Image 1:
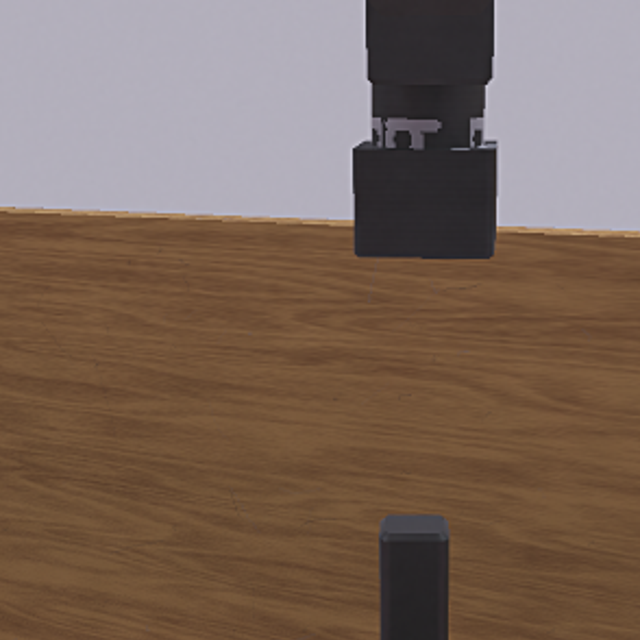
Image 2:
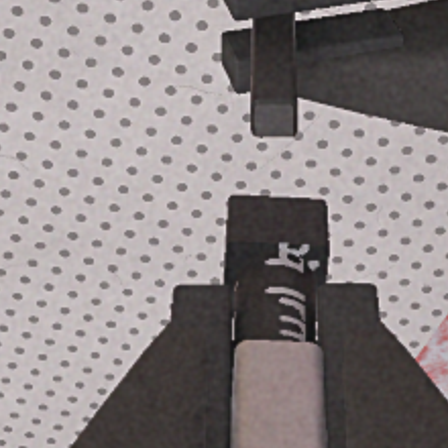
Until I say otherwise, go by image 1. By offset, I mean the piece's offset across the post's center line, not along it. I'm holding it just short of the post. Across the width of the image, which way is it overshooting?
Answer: To the right.
